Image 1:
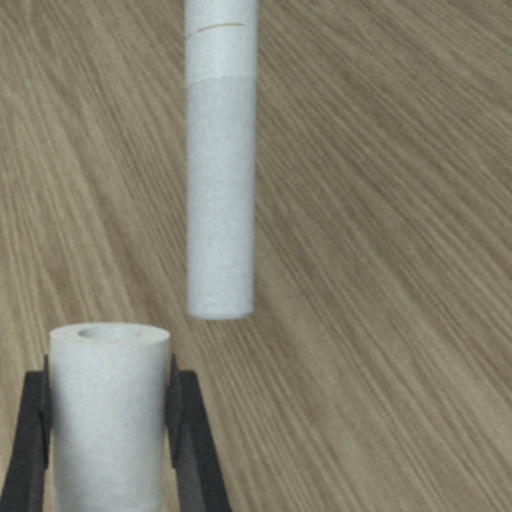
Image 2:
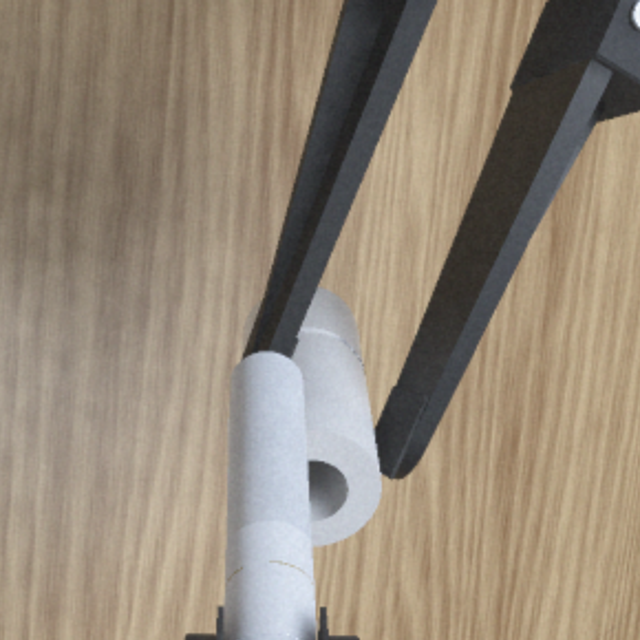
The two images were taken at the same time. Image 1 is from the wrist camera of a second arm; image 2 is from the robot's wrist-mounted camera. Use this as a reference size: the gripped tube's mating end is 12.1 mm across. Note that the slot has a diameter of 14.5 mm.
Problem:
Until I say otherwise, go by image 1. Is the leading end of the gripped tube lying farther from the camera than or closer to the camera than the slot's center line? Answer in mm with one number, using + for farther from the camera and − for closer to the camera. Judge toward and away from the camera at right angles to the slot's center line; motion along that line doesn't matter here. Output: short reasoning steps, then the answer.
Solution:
Image 1: leading end at (219, 316), slot at (109, 333)
Image 2: leading end at (266, 380), slot at (310, 491)
Let g be the gap along the axis, d the offset away from image 1's camera, and s the offset to the right in image 1
s ≈ 22.4 mm
In image 1 it looks 3.3 mm out along the axis: 0.98 g + 0.2 d - 0.02 s = 3.3
In image 2 it looks -6.0 mm across the axis (right is positive): -0.61 d - 0.79 s = -6.0
Solving: g = 7.7 mm, d = -19.2 mm
Answer: -19.2
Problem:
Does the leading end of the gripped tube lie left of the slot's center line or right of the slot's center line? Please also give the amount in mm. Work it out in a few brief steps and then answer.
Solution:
Leading end at (219, 316), slot at (109, 333)
Gap along the axis ≈ 7.6 mm
Pushed straight in, it lands at (217, 355)
Its miss has a component of 107.8 px right
Scale that way ≈ 4.81 px/mm
Offset = 107.8 / 4.81 = 22.4 mm
Answer: 22.4 mm right
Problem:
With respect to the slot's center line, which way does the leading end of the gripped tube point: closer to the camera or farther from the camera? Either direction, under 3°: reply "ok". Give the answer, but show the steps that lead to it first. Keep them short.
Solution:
Leading end at (219, 316)
50 mm back along its center line: (220, 23)
If it were straight, that would be at (239, 12)
The difference has a component of 8.9 px farther from the camera
At about 2.09 px/mm, that's 8.9 / 2.09 = 4.3 mm
Its back end leans asin(4.3 / 50) = 5° that way, so its leading end points closer to the camera
Answer: Closer
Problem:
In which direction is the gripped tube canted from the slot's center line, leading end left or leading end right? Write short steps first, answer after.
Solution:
Leading end at (219, 316)
50 mm back along its center line: (220, 23)
If it were straight, that would be at (239, 12)
The difference has a component of 16.0 px left
At about 6.13 px/mm, that's 16.0 / 6.13 = 2.6 mm
Its back end leans asin(2.6 / 50) = 3° that way, so its leading end points right
Answer: Right
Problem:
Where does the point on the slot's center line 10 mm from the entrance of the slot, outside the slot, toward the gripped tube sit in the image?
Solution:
(109, 289)
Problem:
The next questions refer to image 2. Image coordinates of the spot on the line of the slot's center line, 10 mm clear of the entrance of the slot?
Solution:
(312, 524)
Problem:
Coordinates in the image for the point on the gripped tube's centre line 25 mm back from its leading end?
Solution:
(267, 481)
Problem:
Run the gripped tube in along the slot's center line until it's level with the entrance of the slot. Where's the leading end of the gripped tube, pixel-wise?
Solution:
(265, 356)
